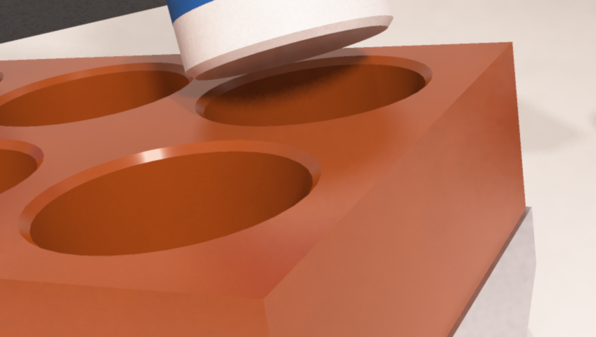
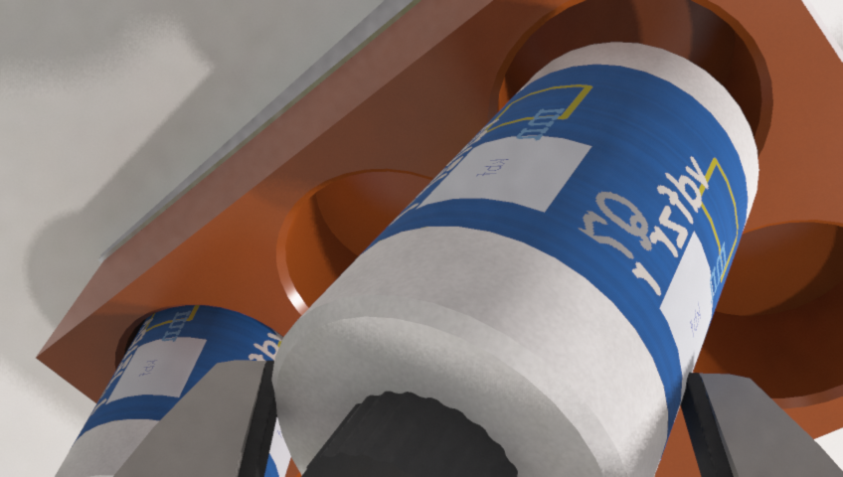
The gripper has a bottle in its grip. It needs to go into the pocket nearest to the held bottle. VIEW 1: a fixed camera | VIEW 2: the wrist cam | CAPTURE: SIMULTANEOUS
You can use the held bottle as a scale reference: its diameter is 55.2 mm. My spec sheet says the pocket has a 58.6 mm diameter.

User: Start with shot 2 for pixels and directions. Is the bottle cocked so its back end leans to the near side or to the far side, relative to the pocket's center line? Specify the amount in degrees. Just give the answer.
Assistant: Near side, 6°
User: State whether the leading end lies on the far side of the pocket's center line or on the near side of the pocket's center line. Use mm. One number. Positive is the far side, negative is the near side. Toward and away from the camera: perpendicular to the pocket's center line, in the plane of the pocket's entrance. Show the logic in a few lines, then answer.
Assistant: Shot 2: leading end at (627, 160), pocket at (626, 120)
Shot 1: leading end at (291, 53), pocket at (312, 87)
Let g be the gap along the axis, d the offset away from shot 2's camera, and s the offset to the right in shot 2
s ≈ -1.1 mm
In shot 2 it looks 8.6 mm out along the axis: 0.46 g + 0.89 d + 0.01 s = 8.6
In shot 1 it looks 9.4 mm out along the axis: 0.97 g - 0.15 d - 0.21 s = 9.4
Solving: g = 10.1 mm, d = 4.4 mm
So: 4.4
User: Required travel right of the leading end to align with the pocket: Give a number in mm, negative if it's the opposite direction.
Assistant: 1.1
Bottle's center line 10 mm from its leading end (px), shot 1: (281, 16)
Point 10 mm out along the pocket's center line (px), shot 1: (307, 50)
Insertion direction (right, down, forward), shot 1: [0.14, 0.93, 0.33]
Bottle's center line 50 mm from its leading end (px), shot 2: (549, 284)
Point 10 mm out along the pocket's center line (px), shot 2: (629, 142)
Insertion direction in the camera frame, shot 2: [0.12, -0.57, 0.81]
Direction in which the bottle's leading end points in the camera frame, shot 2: [0.45, -0.50, 0.74]
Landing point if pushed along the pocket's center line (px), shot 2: (624, 138)
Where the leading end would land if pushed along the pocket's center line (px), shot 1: (297, 91)
